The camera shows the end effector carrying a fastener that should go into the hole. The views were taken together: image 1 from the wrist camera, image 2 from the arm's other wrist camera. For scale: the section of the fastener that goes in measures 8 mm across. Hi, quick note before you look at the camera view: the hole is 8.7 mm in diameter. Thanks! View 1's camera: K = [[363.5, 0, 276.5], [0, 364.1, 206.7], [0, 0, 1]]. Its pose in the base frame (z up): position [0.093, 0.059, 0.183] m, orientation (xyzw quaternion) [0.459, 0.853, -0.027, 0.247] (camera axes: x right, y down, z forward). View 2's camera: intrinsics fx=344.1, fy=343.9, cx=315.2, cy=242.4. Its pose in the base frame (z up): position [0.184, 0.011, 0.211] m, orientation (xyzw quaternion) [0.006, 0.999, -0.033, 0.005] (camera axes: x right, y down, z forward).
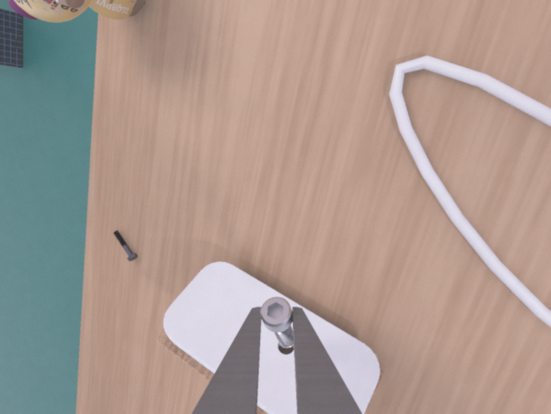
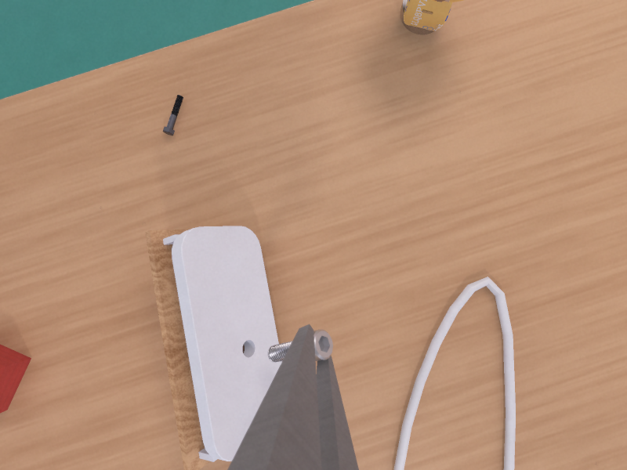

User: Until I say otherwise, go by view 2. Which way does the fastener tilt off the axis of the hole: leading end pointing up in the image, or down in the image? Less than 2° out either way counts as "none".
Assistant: Down

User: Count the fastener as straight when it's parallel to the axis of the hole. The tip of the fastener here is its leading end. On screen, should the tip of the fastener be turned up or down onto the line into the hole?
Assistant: up

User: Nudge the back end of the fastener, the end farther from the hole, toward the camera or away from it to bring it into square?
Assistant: Away from it

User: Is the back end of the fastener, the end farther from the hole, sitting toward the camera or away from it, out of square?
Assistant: Toward the camera

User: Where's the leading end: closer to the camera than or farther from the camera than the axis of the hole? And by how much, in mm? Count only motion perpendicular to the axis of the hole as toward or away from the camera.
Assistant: 2.4 mm closer
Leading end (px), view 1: x=286, y=339
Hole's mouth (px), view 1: x=286, y=345
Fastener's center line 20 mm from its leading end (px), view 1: x=280, y=323
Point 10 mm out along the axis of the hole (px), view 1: x=286, y=339
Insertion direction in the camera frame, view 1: [0.00, 0.63, 0.78]
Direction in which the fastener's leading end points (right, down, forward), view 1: [0.16, 0.62, 0.77]
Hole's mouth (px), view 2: x=248, y=348
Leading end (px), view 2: x=273, y=353
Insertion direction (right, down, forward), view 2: [-0.80, 0.20, 0.57]
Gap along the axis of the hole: 19.8 mm
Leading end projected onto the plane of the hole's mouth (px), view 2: x=245, y=354
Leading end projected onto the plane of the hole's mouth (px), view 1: x=286, y=353

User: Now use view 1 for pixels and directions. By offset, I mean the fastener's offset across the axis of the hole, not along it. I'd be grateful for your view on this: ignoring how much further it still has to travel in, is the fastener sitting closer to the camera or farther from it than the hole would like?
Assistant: closer

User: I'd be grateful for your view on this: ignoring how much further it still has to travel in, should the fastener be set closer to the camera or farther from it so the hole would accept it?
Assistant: farther
